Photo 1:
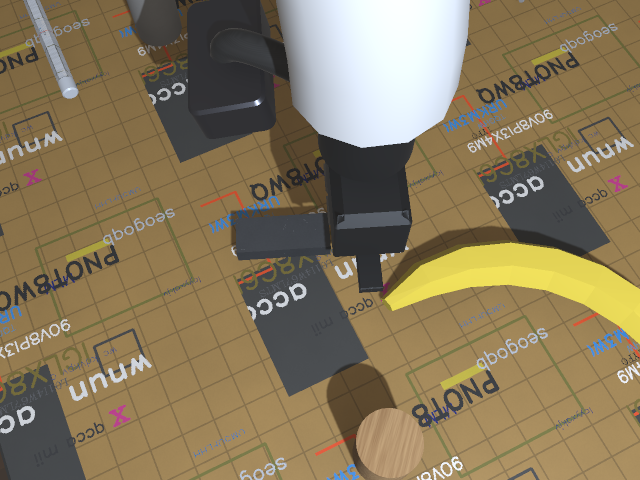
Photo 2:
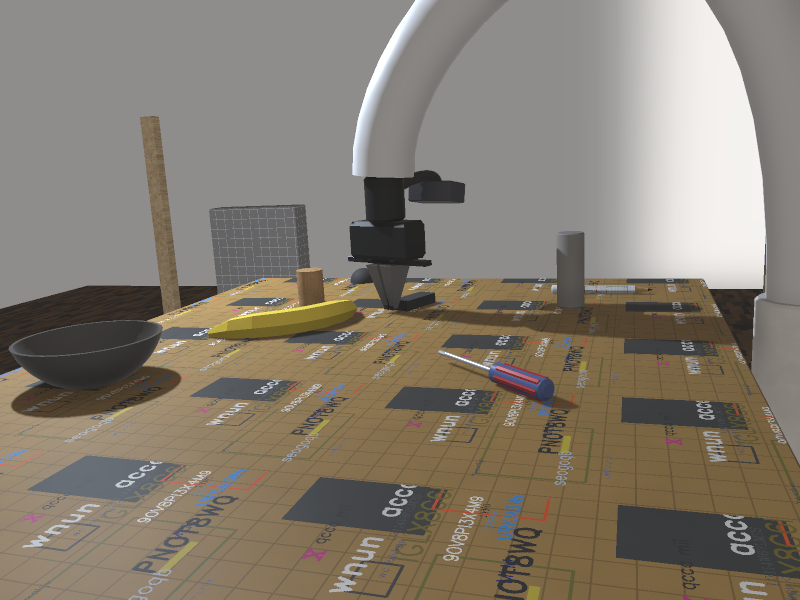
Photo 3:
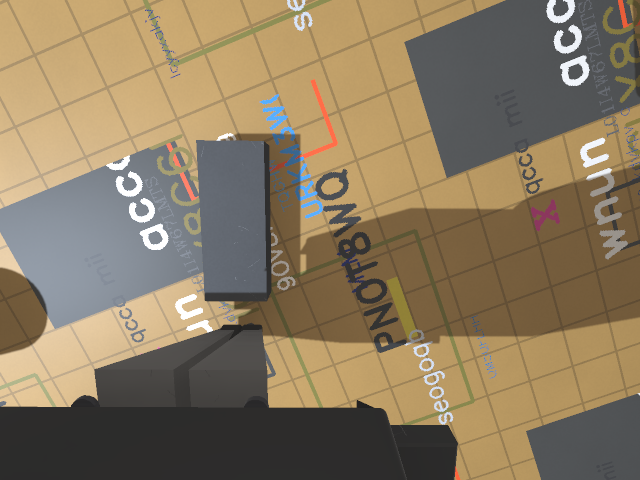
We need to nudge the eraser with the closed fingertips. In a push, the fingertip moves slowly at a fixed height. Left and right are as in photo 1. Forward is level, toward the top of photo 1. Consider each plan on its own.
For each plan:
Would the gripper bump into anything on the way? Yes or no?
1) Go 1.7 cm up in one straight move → No
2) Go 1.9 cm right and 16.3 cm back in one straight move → Yes
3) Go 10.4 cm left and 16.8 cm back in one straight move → Yes
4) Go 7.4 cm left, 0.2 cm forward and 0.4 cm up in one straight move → Yes
